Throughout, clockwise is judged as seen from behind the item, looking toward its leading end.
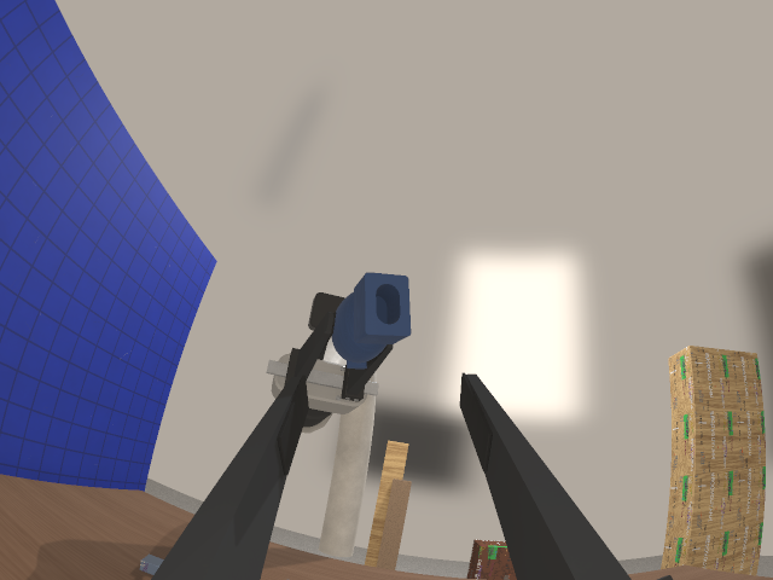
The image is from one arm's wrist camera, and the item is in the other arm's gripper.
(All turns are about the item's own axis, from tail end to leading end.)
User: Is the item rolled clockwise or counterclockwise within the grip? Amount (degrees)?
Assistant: 10° clockwise
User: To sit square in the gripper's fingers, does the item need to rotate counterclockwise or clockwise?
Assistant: counterclockwise
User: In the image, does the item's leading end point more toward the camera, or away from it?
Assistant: toward
